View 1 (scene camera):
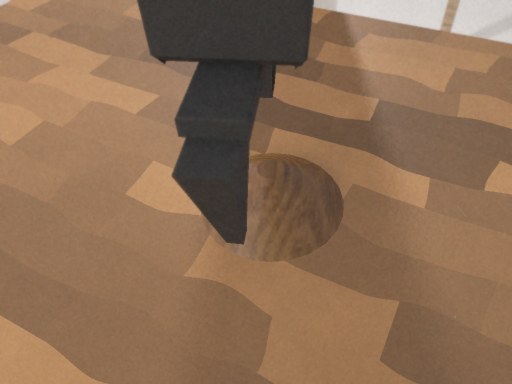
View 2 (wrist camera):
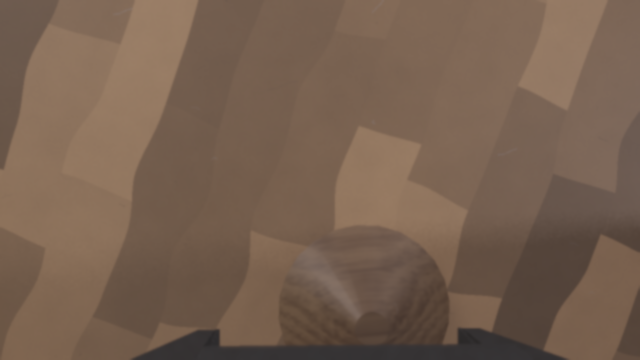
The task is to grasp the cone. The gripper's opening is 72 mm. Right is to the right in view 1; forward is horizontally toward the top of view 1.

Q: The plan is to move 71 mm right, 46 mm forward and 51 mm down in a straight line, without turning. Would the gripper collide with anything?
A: Yes
